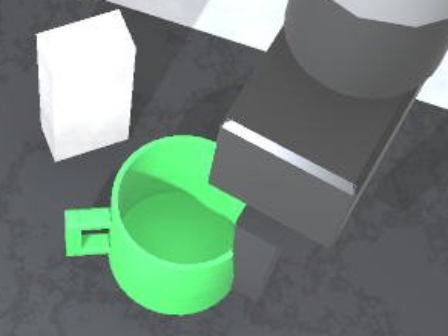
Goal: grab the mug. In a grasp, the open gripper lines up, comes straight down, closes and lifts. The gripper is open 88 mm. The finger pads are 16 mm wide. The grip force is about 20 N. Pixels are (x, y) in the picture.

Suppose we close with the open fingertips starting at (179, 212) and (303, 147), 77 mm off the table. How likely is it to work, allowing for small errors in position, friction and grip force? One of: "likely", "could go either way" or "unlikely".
could go either way
